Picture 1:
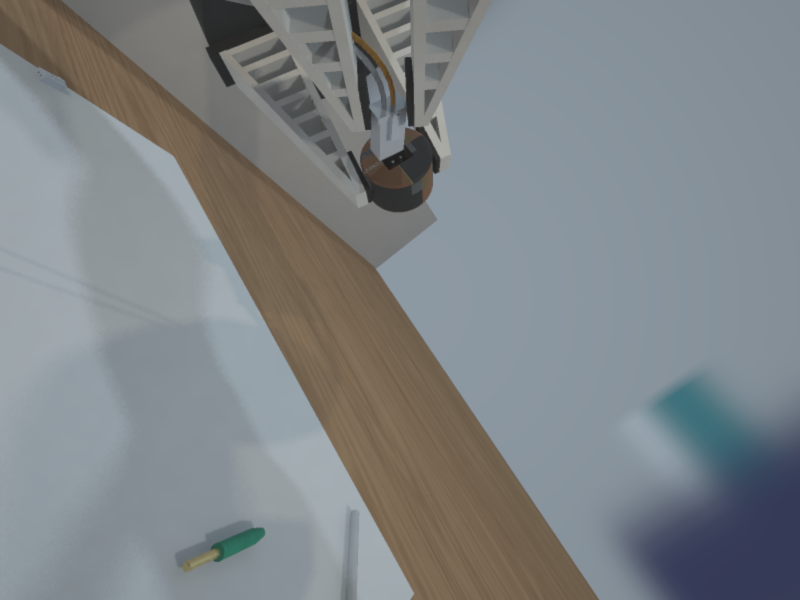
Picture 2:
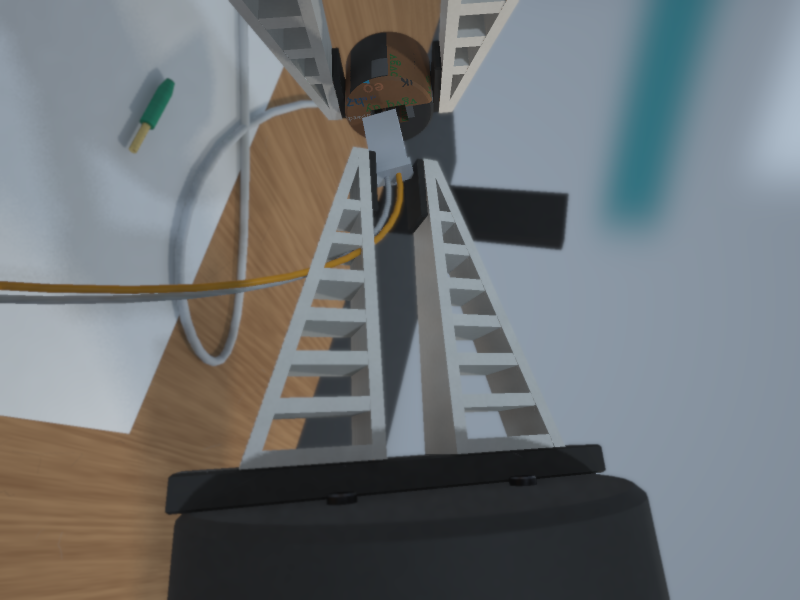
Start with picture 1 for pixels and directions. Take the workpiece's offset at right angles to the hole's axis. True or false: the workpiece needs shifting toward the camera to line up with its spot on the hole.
True
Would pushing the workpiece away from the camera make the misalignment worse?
Yes
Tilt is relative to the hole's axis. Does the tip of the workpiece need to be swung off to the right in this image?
Yes.
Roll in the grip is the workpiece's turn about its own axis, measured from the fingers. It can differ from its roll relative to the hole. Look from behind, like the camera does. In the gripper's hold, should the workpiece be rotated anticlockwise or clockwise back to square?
It should be rotated clockwise by 30 degrees.
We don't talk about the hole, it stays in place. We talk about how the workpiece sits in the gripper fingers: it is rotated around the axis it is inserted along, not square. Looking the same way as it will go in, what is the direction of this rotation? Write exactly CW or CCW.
CCW
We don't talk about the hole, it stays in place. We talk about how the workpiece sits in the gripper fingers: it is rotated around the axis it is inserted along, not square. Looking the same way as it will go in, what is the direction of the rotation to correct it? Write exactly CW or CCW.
CW
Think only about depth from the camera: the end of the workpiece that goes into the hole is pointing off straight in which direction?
Toward the camera
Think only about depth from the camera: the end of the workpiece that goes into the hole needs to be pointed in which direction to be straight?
Away from the camera
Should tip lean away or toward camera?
away
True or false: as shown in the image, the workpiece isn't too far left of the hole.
False
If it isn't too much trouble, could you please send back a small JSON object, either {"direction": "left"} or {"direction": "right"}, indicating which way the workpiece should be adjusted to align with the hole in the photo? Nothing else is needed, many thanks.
{"direction": "right"}
